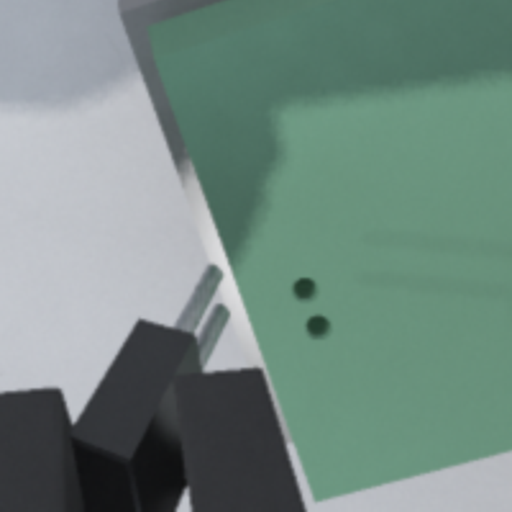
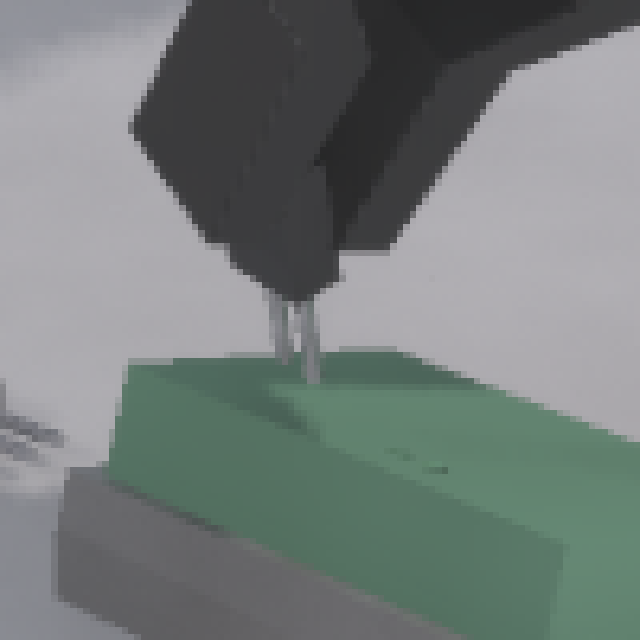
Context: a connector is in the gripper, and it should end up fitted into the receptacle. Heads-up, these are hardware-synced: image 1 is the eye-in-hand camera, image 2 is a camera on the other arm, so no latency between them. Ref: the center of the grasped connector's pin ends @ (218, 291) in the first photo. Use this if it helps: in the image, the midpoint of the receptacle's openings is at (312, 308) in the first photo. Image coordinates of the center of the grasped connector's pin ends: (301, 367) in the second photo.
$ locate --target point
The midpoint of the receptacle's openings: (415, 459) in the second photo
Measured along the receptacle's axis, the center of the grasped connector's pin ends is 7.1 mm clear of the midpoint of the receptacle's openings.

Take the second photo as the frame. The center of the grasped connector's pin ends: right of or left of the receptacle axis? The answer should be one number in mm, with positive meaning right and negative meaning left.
-13.7

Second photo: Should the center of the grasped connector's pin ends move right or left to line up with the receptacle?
right

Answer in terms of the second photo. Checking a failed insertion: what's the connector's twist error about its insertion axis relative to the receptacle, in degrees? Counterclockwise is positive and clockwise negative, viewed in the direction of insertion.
-11.0°

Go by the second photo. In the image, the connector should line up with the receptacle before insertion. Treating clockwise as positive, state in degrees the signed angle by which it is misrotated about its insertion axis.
+11.0°

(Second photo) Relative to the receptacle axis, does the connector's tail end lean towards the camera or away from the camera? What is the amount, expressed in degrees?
25.7 degrees towards

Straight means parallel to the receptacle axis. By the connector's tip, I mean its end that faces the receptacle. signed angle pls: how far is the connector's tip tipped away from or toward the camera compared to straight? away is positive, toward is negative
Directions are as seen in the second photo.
+25.7°

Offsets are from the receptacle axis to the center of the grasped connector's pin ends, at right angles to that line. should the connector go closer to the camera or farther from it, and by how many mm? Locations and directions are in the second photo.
farther from the camera, 1.6 mm

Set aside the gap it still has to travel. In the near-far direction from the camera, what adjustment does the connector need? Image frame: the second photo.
Move it farther from the camera.

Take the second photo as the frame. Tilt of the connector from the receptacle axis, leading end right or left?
right

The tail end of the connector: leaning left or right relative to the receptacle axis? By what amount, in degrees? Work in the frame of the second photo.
17.0 degrees left
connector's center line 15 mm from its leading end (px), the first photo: (162, 397)
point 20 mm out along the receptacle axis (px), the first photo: (367, 442)
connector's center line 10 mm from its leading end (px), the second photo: (288, 287)
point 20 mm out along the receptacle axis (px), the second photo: (455, 272)
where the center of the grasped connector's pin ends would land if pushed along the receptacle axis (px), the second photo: (287, 433)
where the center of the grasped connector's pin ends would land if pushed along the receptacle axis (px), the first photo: (209, 254)
